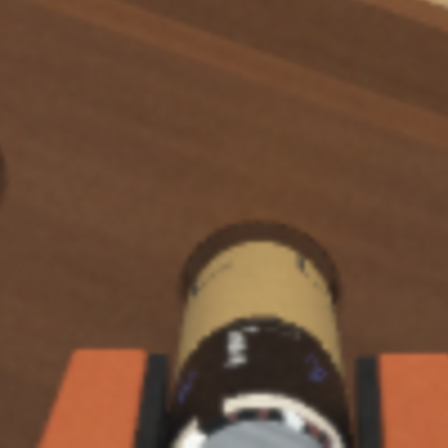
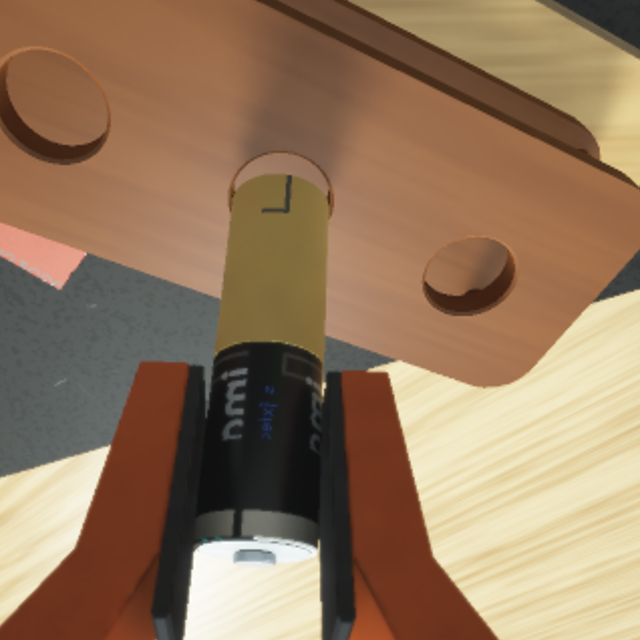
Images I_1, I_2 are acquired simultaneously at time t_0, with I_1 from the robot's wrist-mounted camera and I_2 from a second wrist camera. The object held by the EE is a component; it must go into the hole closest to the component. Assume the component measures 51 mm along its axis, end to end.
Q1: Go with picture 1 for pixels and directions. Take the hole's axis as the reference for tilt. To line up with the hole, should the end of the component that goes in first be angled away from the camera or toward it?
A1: toward
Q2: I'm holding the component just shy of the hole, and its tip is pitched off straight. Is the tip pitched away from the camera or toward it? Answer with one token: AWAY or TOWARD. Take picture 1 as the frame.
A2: AWAY
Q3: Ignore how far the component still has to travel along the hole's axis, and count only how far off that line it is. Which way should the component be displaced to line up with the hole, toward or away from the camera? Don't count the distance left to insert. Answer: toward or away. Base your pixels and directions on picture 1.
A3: toward
